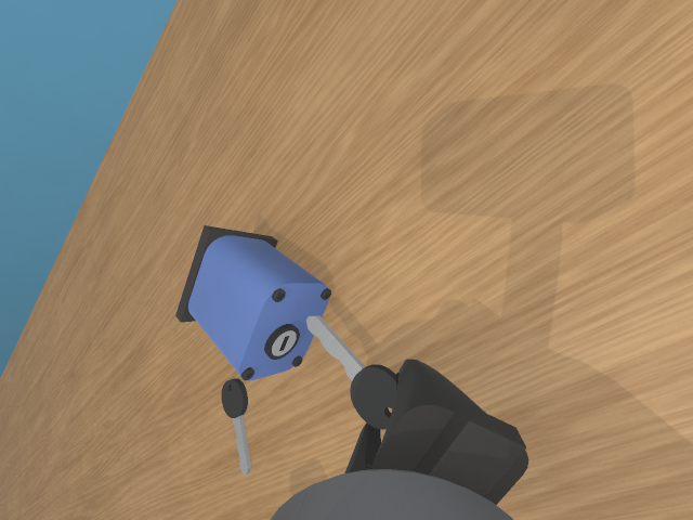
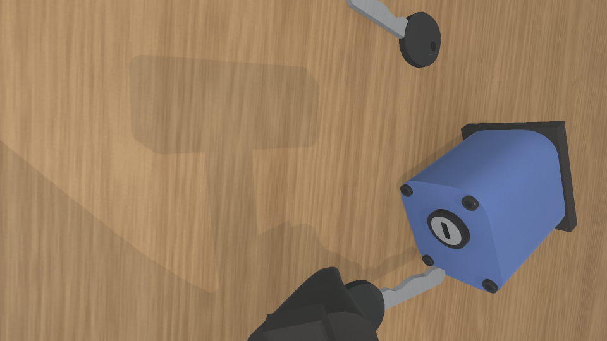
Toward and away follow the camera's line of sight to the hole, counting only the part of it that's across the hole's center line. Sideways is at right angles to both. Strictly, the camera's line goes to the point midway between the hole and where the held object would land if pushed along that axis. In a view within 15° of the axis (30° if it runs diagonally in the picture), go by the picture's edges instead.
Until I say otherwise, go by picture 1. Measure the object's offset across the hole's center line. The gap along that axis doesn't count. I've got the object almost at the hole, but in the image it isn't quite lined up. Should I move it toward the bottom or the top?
bottom
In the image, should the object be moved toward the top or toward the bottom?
Bottom
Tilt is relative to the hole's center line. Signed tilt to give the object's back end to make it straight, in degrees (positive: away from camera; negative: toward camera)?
-13°
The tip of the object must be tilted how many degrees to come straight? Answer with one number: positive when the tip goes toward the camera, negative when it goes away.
-13°
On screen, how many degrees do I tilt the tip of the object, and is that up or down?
7°, down
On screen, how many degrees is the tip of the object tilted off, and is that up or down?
7°, up
